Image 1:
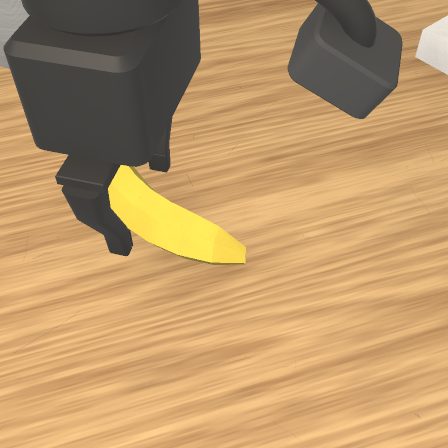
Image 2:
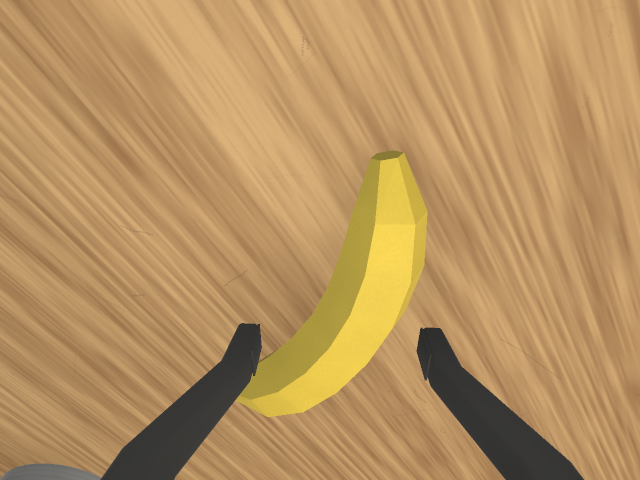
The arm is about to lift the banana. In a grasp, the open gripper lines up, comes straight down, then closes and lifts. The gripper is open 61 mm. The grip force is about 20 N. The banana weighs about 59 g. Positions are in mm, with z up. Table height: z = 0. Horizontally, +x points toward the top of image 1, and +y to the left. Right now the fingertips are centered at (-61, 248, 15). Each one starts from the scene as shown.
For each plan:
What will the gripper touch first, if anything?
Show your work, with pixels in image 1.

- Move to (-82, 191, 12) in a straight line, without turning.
Path of the gripper's tip: (141, 205) to (235, 233)
Height above the table: 15 mm to 12 mm
Nothing is in the way.
Answer: Nothing

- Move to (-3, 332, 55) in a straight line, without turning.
Path of the gripper's tip: (141, 205) to (8, 93)
Height above the table: 15 mm to 55 mm
Nothing is in the way.
Answer: Nothing

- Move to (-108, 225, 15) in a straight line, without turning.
Path of the gripper's tip: (141, 205) to (175, 266)
Height above the table: 15 mm to 15 mm
After 31 mm, a finger hits the banana at (168, 201).
Answer: The banana
